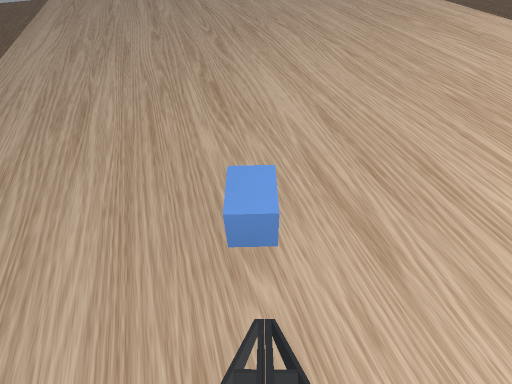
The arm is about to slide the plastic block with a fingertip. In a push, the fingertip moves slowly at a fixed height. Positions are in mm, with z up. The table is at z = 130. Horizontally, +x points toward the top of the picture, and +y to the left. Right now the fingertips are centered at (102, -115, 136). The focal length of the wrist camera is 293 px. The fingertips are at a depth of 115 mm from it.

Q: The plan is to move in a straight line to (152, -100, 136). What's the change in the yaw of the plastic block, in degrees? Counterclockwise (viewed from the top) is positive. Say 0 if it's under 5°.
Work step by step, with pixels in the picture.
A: The push goes from (264, 326) to (234, 226).
In the picture, it goes mostly up.
The center of mass is at (252, 205). Projected to the push's height, it's at (252, 213).
The push's line passes left of the center of mass.
Pushing up, left of the center of mass, turns it clockwise.
Answer: -15

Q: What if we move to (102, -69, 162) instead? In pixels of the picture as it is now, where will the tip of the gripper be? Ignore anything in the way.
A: (124, 298)

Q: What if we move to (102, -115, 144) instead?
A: (264, 318)

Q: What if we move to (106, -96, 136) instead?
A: (217, 316)
